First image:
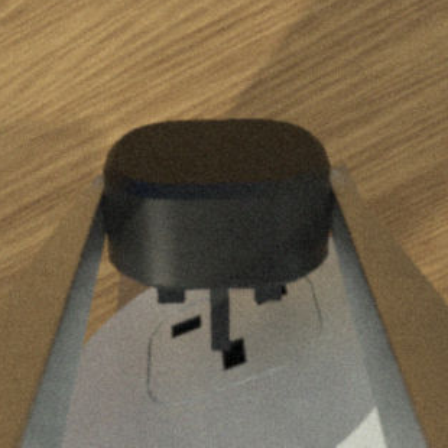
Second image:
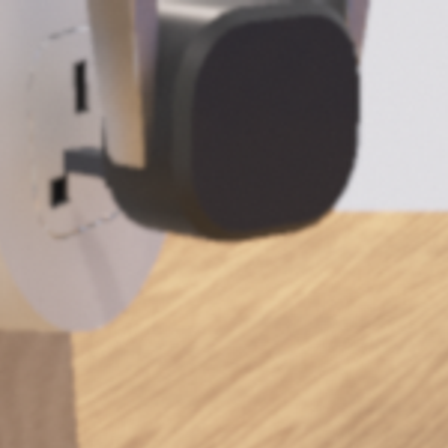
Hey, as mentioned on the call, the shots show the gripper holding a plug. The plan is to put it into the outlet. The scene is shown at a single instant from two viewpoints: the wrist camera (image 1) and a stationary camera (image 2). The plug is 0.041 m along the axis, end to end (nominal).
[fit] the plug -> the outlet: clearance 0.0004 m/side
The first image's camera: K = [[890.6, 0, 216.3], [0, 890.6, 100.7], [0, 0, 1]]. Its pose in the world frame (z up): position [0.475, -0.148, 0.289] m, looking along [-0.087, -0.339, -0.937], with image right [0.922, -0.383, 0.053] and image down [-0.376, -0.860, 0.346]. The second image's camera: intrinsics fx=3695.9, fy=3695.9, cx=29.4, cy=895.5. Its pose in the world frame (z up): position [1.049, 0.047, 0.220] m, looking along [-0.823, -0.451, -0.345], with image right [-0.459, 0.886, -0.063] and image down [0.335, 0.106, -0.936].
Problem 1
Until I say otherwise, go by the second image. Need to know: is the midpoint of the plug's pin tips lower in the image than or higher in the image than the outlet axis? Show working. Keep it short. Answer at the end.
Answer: Leading end at (118, 99), outlet at (83, 128)
Gap along the axis ≈ 7.5 mm
Pushed straight in, it lands at (81, 98)
Its miss has a component of 29.9 px toward the top of the picture
Scale that way ≈ 5.6 px/mm
Offset = 29.9 / 5.6 = 5.3 mm
Answer: Higher
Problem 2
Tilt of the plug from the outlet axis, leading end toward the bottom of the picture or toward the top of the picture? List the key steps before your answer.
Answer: Leading end at (118, 99)
30 mm back along its center line: (233, 116)
If it were straight, that would be at (269, 100)
The difference has a component of 16.5 px toward the bottom of the picture
At about 5.78 px/mm, that's 16.5 / 5.78 = 2.9 mm
Its back end leans asin(2.9 / 30) = 6° that way, so its leading end points toward the top of the picture
Answer: Up
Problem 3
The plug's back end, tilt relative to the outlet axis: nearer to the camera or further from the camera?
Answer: Nearer
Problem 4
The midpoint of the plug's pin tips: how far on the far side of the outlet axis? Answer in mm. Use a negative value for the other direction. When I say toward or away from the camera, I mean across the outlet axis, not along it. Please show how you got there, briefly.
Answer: The second image: leading end at (118, 99), outlet at (83, 128)
The first image: leading end at (220, 321), outlet at (231, 333)
Let g be the gap along the axis, d the offset away from the second image's camera, and s the offset downward in the second image
s ≈ -5.3 mm
In the second image it looks 6.3 mm out along the axis: 0.89 g + 0.45 d = 6.3
In the first image it looks -1.1 mm across the axis (right is positive): -0.94 d + 0.35 s = -1.1
Solving: g = 7.5 mm, d = -0.8 mm
Answer: -0.8
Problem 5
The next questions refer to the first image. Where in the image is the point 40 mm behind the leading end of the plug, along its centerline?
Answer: (216, 152)
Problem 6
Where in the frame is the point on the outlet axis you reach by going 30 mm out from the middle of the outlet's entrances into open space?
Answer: (179, 227)
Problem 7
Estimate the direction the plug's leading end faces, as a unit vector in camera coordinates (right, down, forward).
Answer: [0.02, 0.95, 0.31]
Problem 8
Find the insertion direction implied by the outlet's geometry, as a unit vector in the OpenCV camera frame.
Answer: [0.38, 0.86, 0.34]
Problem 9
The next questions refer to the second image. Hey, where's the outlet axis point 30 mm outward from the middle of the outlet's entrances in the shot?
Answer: (232, 131)
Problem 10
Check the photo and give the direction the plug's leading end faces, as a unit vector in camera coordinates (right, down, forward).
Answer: [-0.66, -0.26, 0.71]
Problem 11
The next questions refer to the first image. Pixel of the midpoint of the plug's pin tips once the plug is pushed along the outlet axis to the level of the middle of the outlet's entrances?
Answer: (232, 347)
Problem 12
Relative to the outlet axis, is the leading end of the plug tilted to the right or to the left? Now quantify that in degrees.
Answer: Left, 21 degrees
